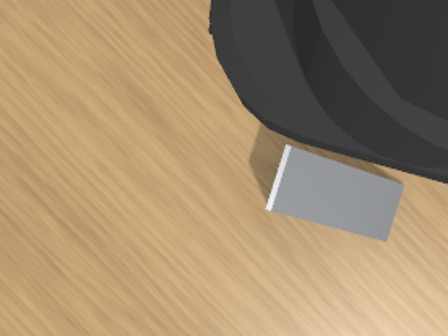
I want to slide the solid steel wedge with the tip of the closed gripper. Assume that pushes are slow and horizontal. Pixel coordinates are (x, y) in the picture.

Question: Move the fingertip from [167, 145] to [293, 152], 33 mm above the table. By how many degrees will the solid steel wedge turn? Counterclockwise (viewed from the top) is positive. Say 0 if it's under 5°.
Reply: -8
